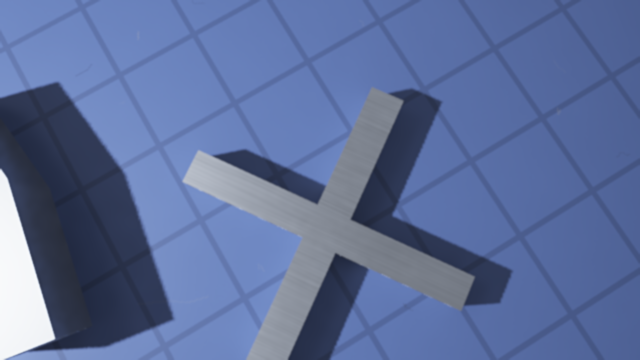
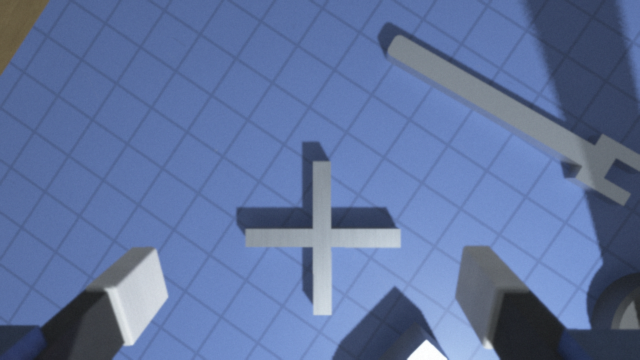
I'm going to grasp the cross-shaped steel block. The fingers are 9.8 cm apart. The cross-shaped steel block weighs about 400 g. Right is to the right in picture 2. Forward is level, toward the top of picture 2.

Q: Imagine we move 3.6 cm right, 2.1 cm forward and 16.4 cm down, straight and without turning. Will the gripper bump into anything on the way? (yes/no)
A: yes

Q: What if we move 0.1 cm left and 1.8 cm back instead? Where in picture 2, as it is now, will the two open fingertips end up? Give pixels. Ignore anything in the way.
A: (159, 327) and (454, 329)

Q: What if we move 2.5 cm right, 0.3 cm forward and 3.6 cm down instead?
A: (262, 242) and (480, 241)

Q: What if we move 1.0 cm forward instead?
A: (163, 242) and (457, 241)

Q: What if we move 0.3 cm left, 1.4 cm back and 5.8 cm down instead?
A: (221, 263) and (403, 263)
